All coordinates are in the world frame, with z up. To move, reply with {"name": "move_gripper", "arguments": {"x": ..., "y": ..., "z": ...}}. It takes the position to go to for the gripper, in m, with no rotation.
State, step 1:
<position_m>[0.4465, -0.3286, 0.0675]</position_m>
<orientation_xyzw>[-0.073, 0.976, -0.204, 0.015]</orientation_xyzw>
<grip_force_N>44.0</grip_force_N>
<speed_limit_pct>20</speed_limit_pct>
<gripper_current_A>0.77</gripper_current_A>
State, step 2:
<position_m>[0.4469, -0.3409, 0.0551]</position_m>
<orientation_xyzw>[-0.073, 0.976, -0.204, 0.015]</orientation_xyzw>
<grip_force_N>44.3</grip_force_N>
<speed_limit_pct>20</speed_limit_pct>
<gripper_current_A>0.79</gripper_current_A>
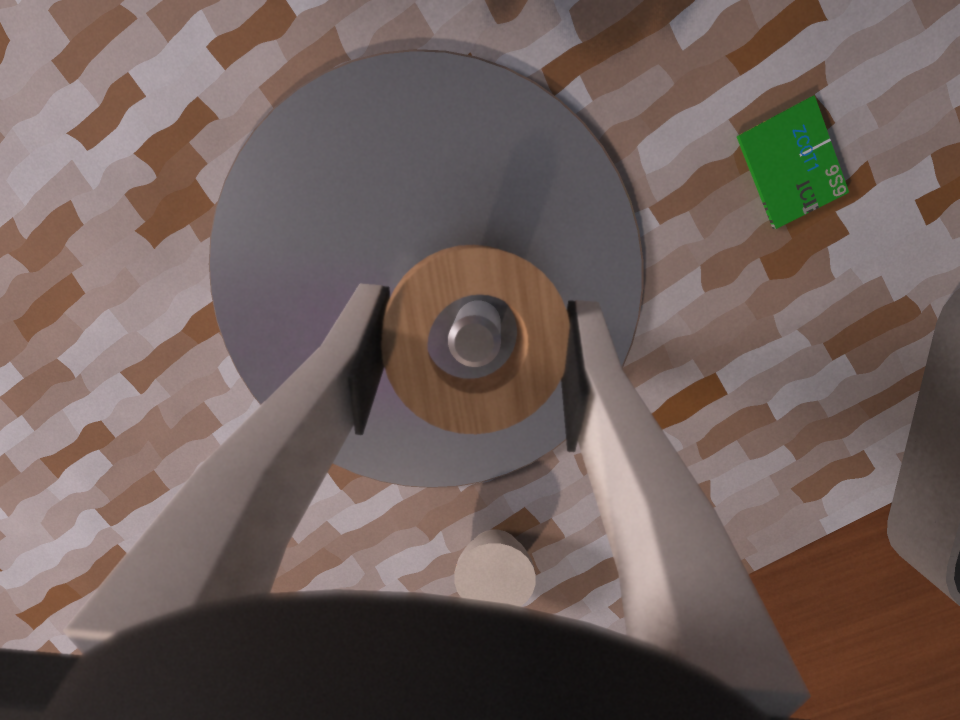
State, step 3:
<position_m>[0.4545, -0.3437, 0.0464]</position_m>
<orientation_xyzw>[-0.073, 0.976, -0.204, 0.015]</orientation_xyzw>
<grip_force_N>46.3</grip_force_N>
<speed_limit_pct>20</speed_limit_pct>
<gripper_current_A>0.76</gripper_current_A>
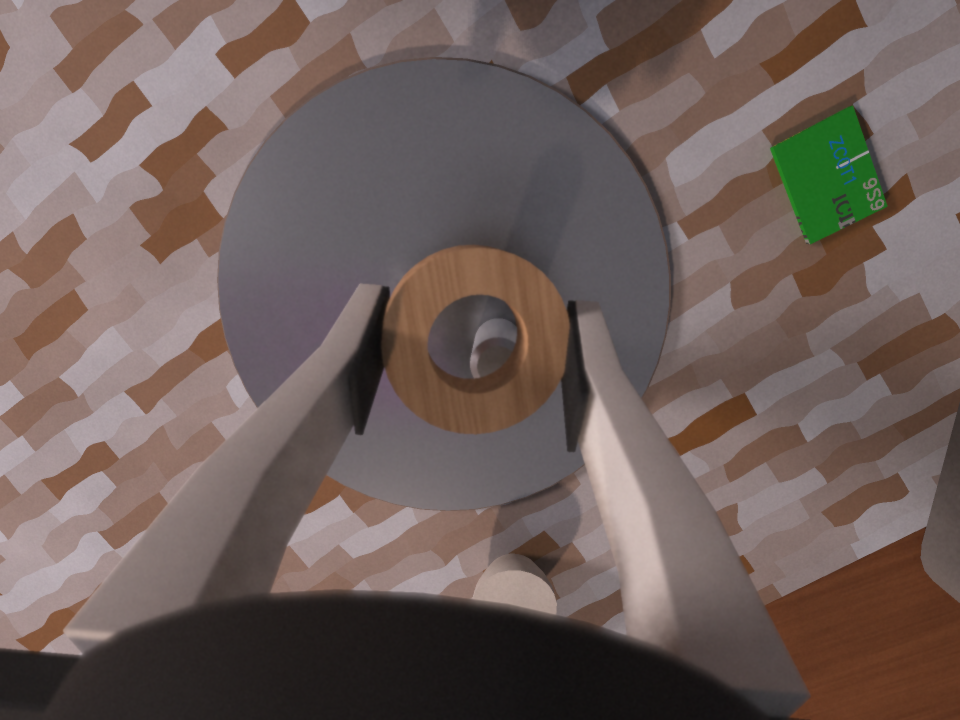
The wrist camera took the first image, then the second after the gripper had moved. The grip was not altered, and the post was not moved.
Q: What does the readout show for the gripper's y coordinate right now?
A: -0.3437
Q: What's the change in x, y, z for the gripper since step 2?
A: [0.0076, -0.0028, -0.0087]
